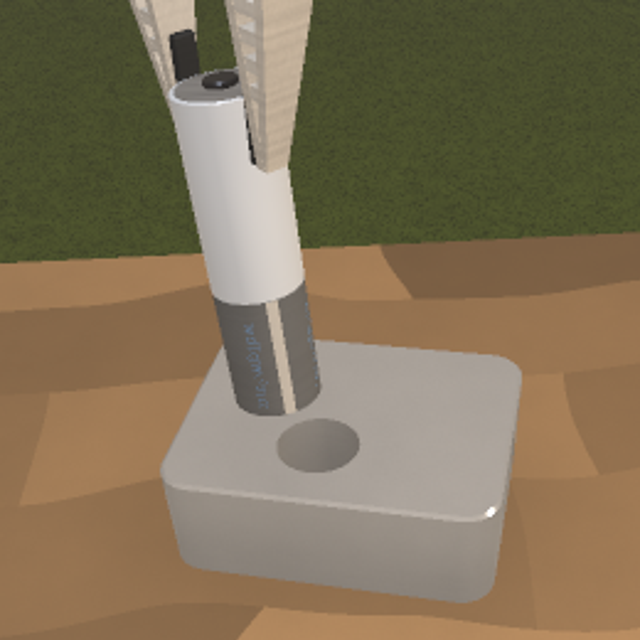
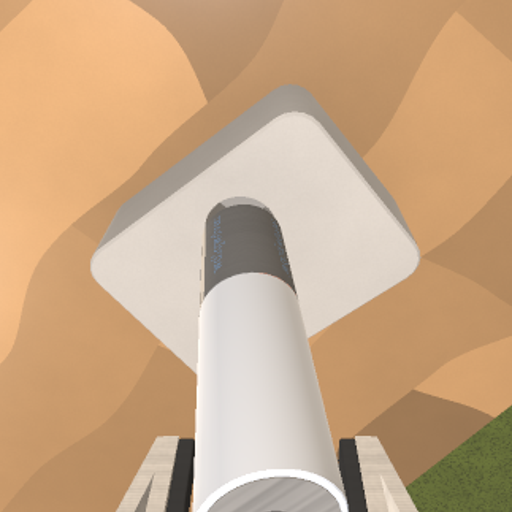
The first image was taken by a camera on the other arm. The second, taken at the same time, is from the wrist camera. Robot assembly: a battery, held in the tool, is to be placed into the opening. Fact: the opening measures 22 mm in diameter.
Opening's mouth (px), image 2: (240, 228)
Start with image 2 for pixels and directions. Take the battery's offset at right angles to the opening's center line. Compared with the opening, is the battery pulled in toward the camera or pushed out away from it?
Pulled in
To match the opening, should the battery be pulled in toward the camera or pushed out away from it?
Pushed out
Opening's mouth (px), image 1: (318, 445)
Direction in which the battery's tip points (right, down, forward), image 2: [-0.10, -0.34, 0.94]
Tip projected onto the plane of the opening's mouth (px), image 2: (245, 201)
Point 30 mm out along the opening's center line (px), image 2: (235, 292)
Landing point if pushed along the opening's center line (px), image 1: (286, 458)
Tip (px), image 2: (242, 239)
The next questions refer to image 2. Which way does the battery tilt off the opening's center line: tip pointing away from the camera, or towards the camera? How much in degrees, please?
1° away
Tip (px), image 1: (278, 393)
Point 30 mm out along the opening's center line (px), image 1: (309, 347)
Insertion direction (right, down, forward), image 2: [0.00, -0.34, 0.94]
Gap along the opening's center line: 20.7 mm
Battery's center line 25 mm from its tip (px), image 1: (260, 298)
